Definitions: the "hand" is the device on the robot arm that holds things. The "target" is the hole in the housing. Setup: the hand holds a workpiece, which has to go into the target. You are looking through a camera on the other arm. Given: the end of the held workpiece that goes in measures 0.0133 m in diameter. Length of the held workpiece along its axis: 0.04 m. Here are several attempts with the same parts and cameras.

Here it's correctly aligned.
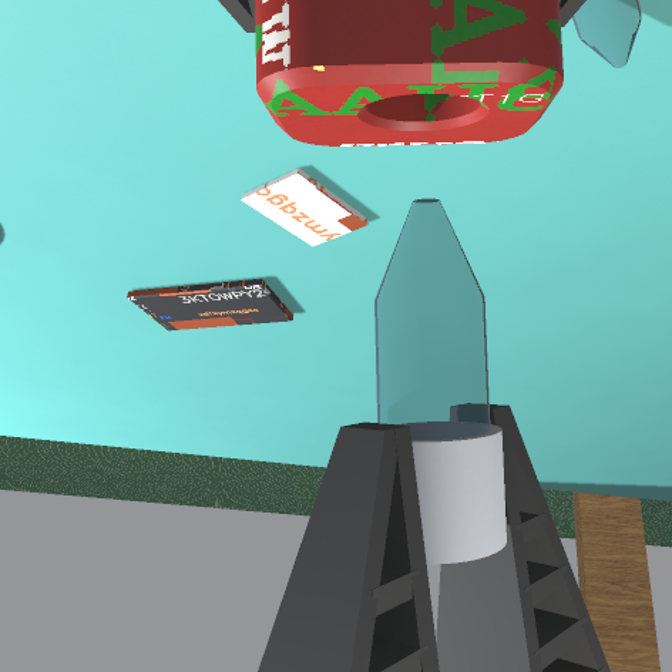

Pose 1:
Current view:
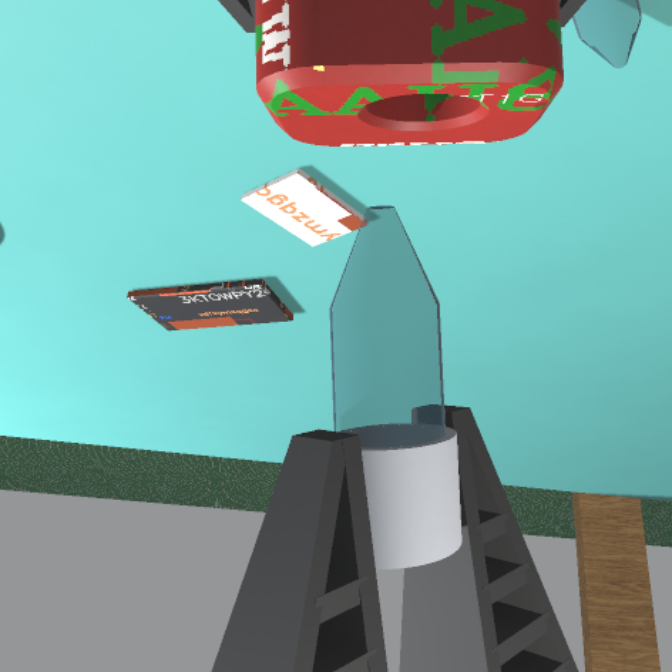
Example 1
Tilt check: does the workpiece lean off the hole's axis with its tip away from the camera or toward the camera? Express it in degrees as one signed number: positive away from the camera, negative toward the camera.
-2
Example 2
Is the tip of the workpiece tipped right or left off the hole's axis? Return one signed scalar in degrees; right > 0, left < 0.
-1
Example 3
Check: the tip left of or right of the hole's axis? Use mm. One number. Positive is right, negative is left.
-6
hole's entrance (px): (423, 114)

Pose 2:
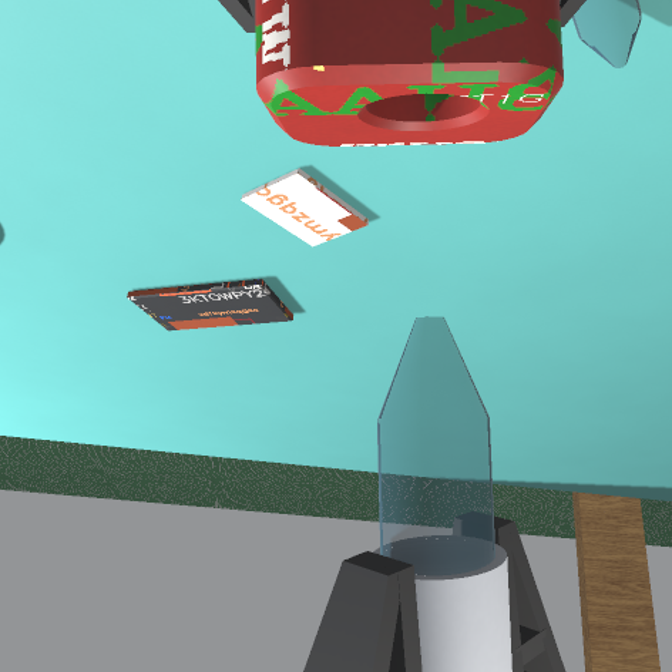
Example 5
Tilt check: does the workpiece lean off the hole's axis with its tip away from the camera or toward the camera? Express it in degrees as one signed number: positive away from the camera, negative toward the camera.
0
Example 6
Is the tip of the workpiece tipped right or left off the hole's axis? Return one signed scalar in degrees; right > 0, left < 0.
0
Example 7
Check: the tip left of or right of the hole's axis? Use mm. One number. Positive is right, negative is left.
0
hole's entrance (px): (423, 114)
